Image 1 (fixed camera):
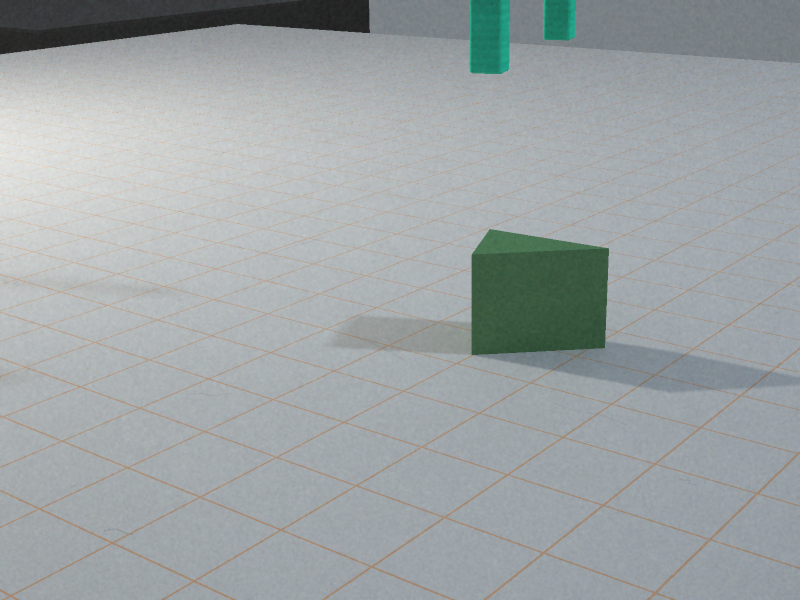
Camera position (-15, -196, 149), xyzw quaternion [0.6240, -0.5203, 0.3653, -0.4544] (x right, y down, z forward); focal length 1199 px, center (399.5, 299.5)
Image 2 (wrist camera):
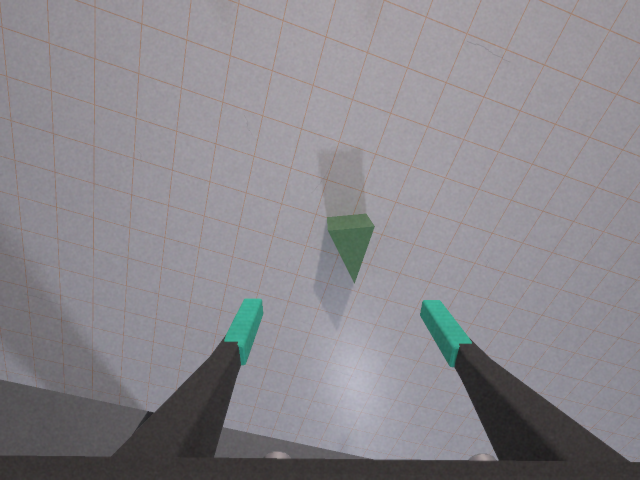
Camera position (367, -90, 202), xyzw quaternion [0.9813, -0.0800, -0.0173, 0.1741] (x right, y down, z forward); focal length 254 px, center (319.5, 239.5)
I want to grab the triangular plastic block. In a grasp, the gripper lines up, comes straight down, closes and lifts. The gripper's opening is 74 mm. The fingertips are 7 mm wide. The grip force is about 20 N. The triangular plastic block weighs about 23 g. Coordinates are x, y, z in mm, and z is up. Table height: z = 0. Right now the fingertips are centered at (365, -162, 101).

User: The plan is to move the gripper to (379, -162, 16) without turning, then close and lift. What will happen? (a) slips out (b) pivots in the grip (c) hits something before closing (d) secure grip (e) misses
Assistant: d

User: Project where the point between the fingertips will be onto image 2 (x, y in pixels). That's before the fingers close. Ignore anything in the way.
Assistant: (350, 240)

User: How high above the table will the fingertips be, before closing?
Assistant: 16 mm

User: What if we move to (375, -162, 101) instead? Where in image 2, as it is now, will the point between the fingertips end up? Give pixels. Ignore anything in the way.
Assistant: (361, 304)

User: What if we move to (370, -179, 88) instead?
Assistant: (353, 318)

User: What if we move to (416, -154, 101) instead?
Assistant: (451, 276)

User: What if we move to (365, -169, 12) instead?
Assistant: (334, 249)

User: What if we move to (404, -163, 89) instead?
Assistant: (415, 284)

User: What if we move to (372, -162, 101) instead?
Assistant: (355, 305)

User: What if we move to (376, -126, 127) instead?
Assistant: (366, 257)

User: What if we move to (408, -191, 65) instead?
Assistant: (410, 302)
